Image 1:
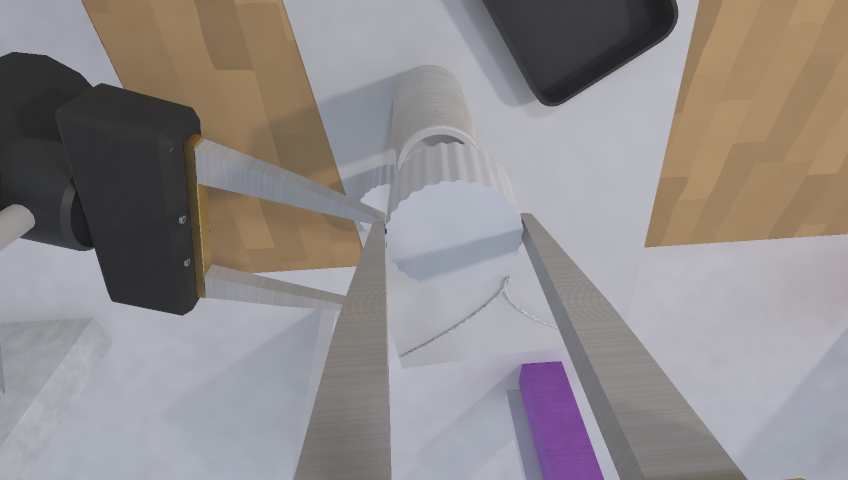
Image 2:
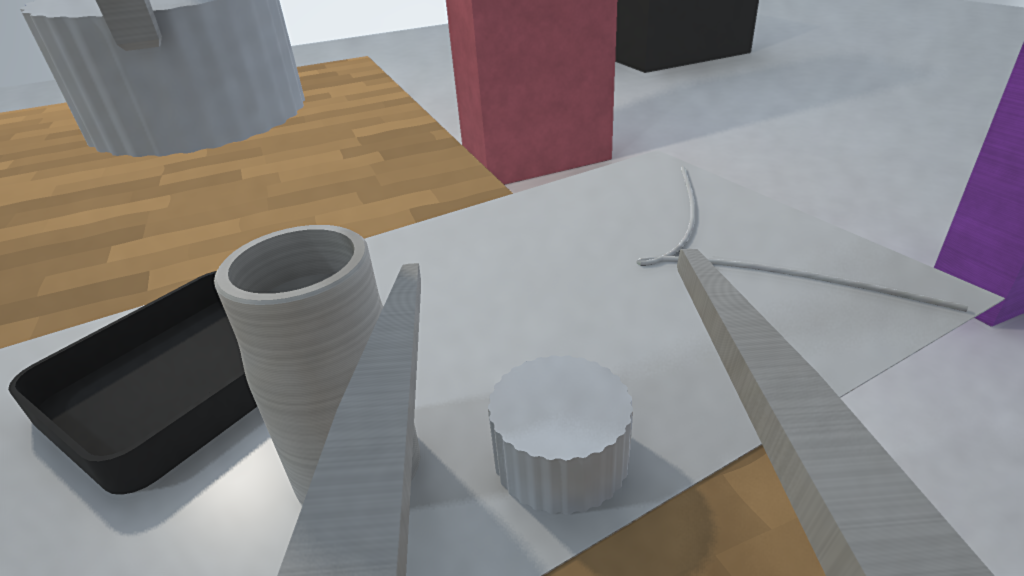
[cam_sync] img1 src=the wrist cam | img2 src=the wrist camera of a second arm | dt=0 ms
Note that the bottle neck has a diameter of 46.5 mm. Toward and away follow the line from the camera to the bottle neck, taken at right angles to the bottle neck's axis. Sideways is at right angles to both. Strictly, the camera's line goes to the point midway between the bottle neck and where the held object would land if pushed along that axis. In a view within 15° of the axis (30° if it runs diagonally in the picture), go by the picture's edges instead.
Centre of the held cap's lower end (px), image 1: [449, 197]
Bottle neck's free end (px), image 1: [439, 167]
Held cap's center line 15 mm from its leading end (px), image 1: [451, 217]
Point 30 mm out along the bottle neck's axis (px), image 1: [444, 197]
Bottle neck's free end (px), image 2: [292, 258]
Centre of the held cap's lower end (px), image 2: [200, 114]
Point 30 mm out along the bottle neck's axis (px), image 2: [263, 168]
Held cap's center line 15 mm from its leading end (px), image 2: [178, 55]
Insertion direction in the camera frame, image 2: [0.06, 0.83, 0.56]
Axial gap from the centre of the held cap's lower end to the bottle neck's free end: 47.1 mm
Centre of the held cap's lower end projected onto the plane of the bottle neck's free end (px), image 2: [255, 266]
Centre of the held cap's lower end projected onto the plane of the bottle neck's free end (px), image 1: [440, 148]
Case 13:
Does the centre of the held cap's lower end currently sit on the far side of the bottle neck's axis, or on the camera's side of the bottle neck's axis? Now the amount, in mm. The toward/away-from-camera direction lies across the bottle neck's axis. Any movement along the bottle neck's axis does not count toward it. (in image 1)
10.7 mm to the camera's side
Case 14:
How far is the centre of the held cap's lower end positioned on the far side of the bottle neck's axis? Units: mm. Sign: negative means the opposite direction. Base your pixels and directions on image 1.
-10.7
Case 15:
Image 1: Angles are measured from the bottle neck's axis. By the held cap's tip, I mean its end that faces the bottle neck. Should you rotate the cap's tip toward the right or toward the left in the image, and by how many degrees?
Toward the left, 3°
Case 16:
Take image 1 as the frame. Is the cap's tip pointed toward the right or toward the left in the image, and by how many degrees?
Toward the right, 3°
